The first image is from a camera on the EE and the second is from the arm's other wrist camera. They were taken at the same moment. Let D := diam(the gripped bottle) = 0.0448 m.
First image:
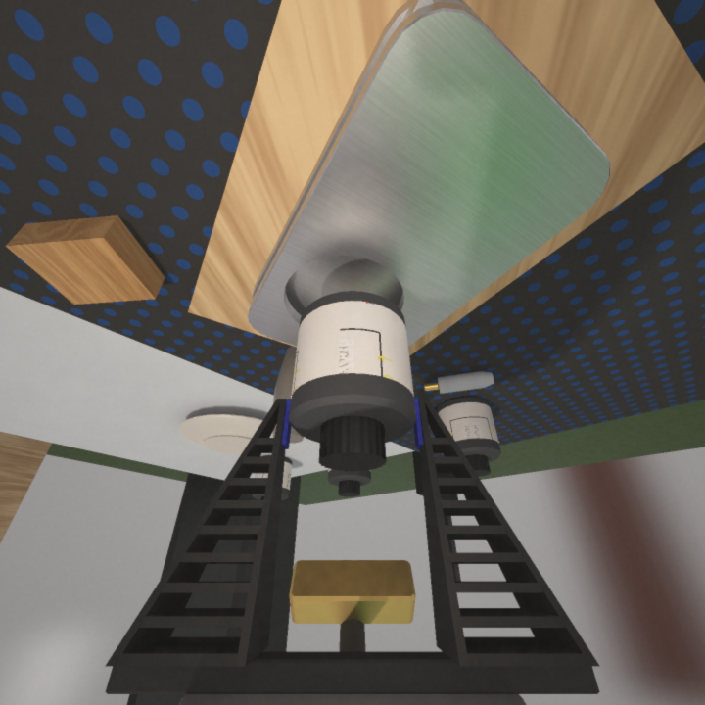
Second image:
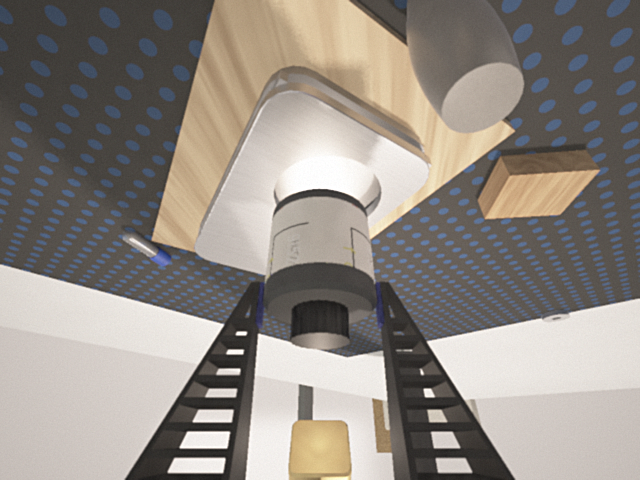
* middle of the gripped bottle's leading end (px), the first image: (352, 324)
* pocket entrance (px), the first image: (344, 303)
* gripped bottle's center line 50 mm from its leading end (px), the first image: (352, 437)
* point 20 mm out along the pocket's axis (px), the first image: (343, 339)
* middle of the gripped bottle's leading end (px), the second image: (319, 217)
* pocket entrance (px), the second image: (327, 198)
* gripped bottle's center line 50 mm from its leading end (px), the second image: (319, 319)
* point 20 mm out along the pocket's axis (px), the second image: (328, 230)
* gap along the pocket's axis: 12.2 mm
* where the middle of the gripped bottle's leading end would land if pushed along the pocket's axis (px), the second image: (319, 198)
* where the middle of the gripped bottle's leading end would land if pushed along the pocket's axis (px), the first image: (352, 303)
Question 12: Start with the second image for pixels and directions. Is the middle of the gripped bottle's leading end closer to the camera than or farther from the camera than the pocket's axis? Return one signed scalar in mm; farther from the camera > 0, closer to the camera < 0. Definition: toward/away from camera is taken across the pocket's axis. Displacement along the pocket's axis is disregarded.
-0.1
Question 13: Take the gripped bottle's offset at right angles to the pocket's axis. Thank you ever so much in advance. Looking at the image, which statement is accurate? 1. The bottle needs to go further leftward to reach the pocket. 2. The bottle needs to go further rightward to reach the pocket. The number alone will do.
2
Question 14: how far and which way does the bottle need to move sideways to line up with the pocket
3.8 mm right
